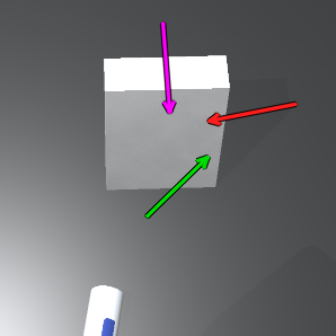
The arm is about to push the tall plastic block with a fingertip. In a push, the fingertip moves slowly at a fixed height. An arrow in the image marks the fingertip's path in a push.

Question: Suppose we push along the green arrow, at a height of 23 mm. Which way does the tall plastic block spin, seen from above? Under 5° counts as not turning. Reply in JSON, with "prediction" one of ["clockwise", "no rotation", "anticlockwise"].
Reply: {"prediction": "anticlockwise"}
